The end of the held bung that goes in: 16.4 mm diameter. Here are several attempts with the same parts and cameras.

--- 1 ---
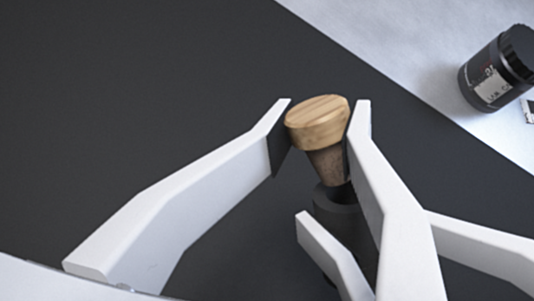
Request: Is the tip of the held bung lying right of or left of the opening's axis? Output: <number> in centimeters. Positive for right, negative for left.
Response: -0.31
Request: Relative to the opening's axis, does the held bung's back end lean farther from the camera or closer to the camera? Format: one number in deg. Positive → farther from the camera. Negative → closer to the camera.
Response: 0
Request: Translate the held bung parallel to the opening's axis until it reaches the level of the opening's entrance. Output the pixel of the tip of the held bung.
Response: (339, 193)
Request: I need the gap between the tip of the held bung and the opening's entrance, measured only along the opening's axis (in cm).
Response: 0.79

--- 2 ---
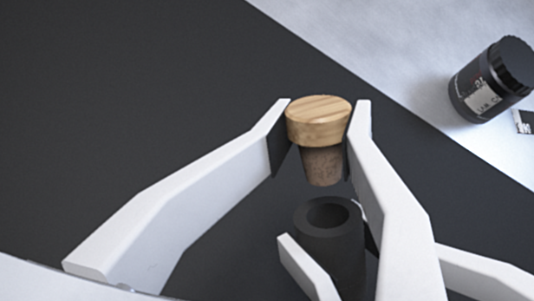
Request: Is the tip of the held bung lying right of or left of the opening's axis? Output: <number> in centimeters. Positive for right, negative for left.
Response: 0.00
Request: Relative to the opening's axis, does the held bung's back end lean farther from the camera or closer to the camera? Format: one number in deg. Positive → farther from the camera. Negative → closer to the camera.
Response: 0
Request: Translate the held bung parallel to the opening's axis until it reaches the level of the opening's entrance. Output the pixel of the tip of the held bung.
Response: (327, 215)
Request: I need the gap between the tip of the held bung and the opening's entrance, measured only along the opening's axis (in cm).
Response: 1.77

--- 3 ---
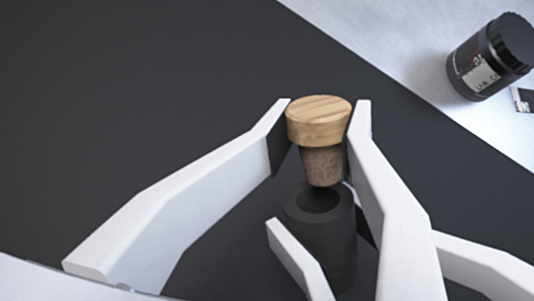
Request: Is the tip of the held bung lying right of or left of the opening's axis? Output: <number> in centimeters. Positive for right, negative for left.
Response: 0.31
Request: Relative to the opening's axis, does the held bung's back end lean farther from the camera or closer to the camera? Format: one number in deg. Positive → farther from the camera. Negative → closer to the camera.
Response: 3
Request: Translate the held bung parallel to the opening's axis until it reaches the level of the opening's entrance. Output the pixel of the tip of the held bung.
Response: (325, 195)
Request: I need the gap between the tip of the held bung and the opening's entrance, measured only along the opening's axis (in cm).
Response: 0.86

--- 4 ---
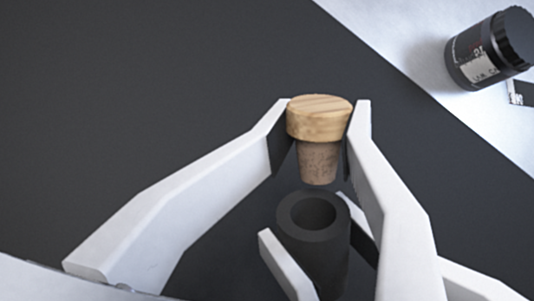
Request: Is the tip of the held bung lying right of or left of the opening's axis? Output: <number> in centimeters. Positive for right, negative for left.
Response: 0.18
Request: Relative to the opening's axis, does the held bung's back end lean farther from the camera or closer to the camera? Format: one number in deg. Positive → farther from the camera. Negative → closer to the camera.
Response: 14
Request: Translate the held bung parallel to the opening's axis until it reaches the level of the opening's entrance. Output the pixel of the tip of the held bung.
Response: (317, 195)
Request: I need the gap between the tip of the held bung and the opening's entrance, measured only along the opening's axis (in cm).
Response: 0.96

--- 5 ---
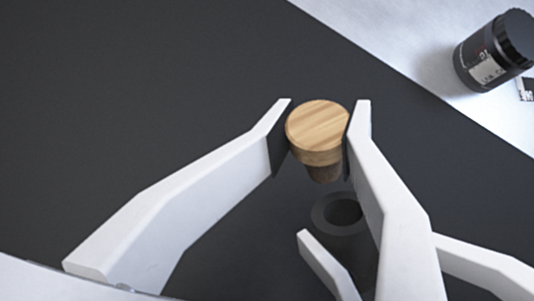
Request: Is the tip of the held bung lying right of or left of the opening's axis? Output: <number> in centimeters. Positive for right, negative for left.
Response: -0.54
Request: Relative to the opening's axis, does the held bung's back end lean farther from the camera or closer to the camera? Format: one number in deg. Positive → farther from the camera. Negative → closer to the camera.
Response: -17
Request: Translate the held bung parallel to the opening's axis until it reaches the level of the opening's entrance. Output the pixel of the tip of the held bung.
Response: (330, 210)
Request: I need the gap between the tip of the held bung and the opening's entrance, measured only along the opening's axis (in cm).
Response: 2.18

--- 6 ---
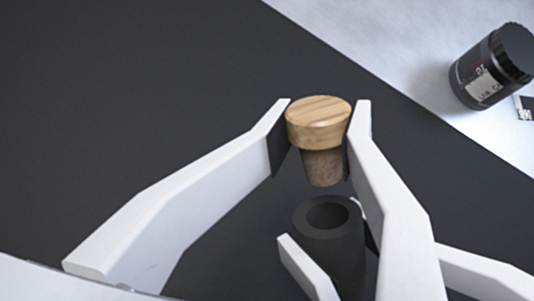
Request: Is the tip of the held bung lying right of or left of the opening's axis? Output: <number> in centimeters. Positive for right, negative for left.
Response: 0.05
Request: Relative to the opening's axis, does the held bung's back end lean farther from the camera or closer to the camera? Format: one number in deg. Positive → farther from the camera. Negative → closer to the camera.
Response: 0
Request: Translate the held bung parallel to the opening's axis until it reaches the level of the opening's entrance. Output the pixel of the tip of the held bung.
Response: (328, 211)
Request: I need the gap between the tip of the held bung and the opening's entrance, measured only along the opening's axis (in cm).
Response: 1.67

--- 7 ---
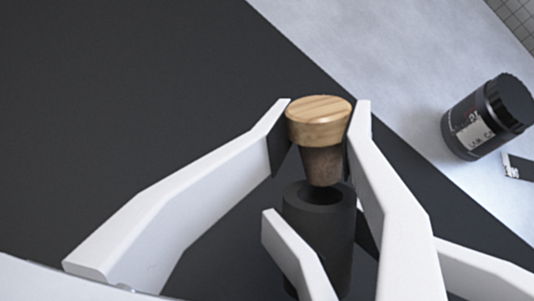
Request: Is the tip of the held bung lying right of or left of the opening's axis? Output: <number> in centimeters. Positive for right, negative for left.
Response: 0.10
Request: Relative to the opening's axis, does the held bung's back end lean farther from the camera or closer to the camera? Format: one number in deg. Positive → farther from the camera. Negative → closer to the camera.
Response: -7
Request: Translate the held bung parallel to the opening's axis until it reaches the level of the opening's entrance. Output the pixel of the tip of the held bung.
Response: (323, 188)
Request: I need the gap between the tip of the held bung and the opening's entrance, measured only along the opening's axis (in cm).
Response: 0.47

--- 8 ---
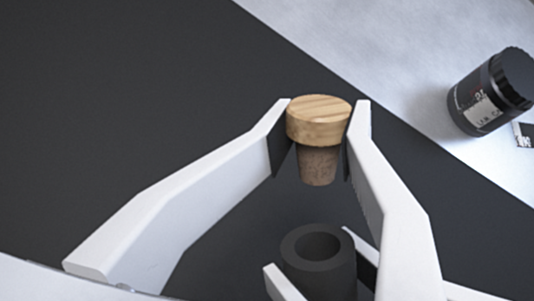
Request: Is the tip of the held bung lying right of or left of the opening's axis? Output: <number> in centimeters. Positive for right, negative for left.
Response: 0.22
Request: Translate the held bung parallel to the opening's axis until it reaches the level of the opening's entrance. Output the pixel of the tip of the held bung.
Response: (320, 219)
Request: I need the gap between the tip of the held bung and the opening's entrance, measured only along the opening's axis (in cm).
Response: 1.99
